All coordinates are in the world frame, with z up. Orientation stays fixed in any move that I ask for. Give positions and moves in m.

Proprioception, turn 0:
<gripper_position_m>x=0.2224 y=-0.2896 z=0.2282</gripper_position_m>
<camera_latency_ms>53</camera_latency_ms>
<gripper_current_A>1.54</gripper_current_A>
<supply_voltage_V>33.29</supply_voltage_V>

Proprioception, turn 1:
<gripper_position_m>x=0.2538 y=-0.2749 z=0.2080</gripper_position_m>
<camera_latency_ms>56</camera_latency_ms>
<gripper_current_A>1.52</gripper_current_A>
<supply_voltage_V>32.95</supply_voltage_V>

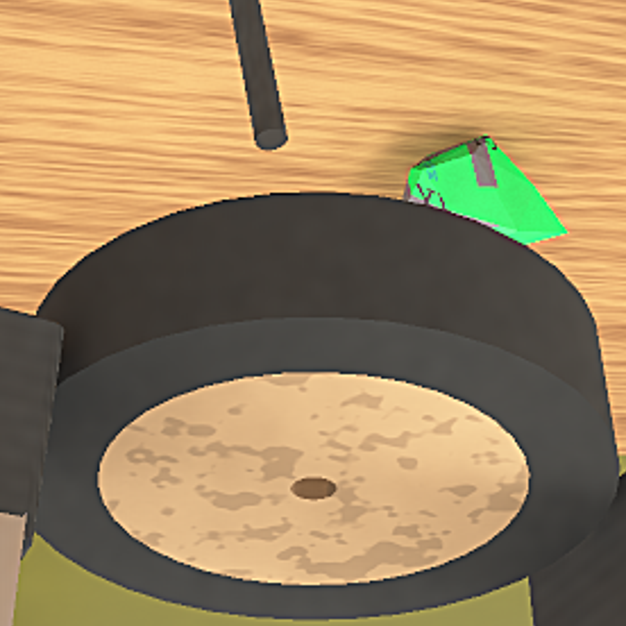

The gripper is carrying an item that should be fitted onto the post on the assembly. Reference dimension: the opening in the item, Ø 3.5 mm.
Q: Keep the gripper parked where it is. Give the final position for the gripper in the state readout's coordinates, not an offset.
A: x=0.2538 y=-0.2749 z=0.2080
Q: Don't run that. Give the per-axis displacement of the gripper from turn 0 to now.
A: x=0.0314 y=0.0147 z=-0.0202
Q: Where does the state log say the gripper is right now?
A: x=0.2538 y=-0.2749 z=0.2080
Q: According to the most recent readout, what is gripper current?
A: 1.52 A
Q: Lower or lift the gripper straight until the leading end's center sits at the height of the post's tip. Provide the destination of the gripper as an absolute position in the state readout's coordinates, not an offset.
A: x=0.2538 y=-0.2749 z=0.1852
